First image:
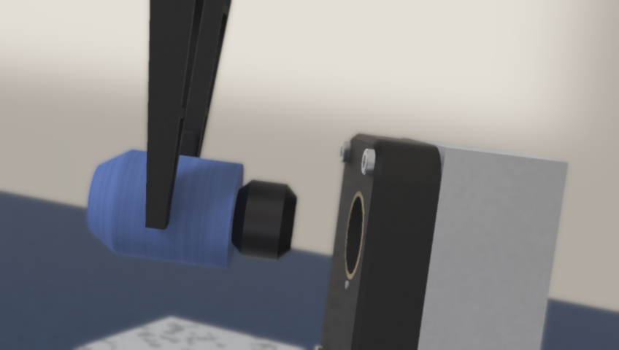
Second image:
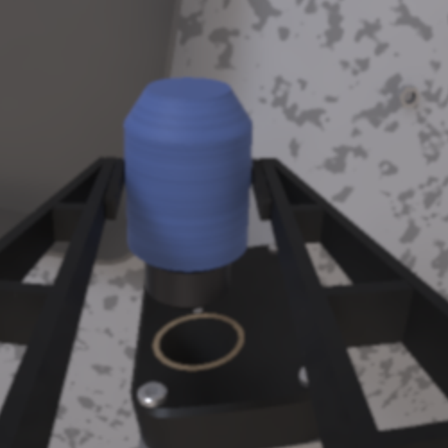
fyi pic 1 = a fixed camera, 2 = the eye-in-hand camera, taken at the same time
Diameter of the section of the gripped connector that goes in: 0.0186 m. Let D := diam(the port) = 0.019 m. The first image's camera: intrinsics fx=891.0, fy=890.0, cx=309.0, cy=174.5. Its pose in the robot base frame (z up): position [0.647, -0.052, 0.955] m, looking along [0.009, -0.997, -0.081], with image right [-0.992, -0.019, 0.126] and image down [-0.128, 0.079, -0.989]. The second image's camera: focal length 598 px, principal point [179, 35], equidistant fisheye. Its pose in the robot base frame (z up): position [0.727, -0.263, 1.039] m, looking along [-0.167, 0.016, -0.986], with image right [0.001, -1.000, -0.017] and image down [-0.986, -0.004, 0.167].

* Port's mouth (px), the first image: [354, 235]
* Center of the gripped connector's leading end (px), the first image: [294, 223]
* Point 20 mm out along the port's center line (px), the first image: [272, 226]
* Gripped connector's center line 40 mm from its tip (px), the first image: [127, 201]
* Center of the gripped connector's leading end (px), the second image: [187, 293]
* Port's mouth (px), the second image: [198, 340]
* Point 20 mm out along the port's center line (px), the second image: [187, 271]
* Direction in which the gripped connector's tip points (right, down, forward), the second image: [0.00, 0.99, 0.17]
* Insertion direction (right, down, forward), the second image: [0.14, 0.98, 0.16]
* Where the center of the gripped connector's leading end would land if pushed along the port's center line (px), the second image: [195, 343]
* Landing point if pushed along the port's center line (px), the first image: [355, 230]

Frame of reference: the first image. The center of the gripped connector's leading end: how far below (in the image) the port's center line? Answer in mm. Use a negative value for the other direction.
-1.1

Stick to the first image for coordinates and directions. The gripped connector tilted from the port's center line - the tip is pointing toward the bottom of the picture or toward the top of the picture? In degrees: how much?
Down, 1°

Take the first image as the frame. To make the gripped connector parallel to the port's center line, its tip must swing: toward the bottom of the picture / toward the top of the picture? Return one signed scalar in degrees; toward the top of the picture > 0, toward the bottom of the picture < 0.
1

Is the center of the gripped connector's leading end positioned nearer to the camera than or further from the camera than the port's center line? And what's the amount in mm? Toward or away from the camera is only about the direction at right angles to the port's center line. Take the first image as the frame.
Nearer, 0.8 mm

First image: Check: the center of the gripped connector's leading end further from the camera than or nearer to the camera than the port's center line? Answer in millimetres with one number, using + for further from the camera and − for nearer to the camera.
-0.8

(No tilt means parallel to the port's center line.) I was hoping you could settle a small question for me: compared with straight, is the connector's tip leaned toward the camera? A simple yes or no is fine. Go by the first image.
Yes

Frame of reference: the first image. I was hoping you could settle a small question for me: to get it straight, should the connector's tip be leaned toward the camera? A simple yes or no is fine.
No

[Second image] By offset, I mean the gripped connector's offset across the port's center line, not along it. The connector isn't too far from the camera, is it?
No, it isn't.

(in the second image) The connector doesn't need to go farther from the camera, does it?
Yes, it does.
